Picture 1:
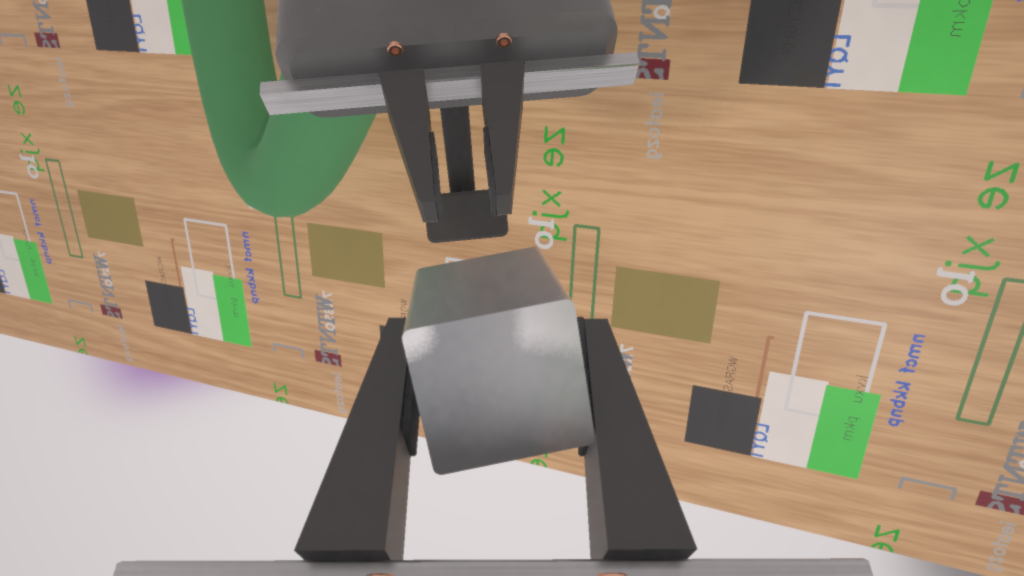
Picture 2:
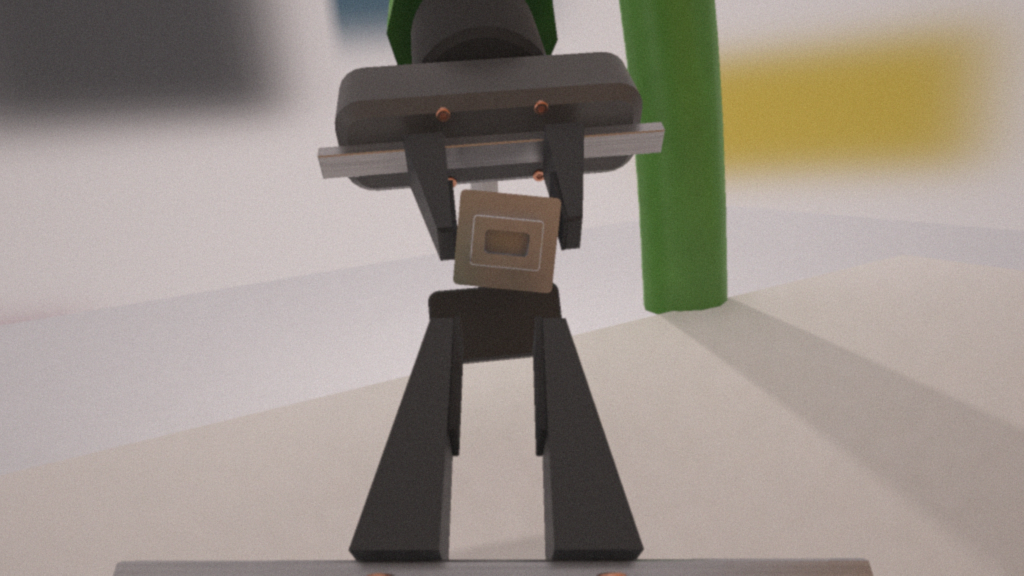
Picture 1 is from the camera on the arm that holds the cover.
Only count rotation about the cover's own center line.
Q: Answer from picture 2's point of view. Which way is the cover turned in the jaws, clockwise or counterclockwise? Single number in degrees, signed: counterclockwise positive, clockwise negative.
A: -10

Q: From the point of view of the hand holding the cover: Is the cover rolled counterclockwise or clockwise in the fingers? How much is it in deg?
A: 10° counterclockwise

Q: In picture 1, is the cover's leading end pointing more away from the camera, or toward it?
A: away

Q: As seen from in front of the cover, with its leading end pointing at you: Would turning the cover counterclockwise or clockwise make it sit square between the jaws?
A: counterclockwise

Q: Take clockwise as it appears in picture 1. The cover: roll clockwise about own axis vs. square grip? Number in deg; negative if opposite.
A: -10

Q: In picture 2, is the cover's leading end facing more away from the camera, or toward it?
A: toward
